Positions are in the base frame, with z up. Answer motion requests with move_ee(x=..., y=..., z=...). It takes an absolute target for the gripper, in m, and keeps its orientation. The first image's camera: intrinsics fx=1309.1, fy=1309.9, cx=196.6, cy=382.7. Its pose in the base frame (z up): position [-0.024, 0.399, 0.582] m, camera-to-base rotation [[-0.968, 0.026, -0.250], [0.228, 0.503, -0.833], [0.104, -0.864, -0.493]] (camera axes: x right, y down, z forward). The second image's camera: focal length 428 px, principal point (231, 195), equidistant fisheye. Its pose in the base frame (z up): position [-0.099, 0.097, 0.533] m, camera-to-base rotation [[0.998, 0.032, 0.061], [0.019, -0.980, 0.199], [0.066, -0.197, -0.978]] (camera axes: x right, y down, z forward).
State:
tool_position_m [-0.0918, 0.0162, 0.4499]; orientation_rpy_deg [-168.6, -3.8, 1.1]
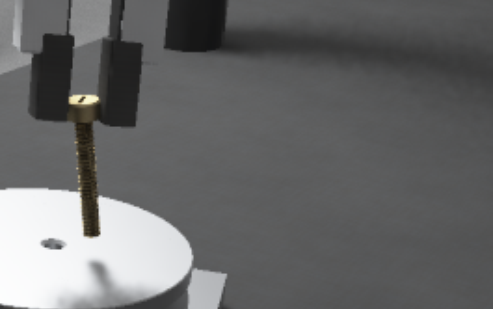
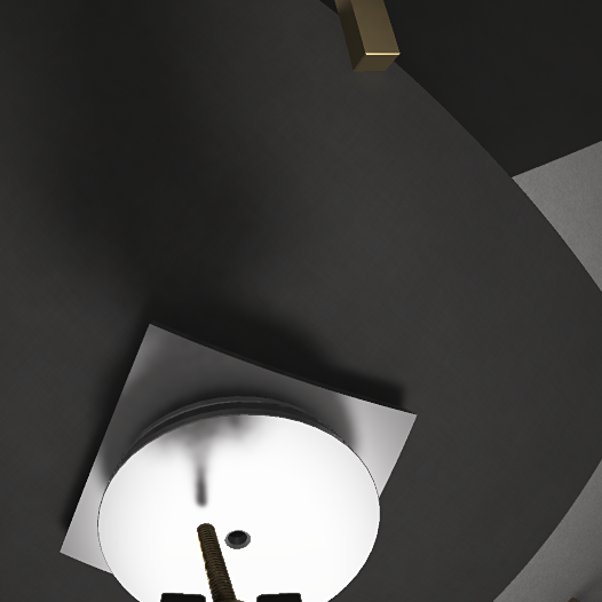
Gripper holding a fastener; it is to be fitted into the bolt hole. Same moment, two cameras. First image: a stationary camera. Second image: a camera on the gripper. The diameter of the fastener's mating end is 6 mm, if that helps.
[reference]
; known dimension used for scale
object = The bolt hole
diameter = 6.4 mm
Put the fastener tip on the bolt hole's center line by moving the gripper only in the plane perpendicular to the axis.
move_ee(x=-0.0811, y=0.0067, z=0.4499)
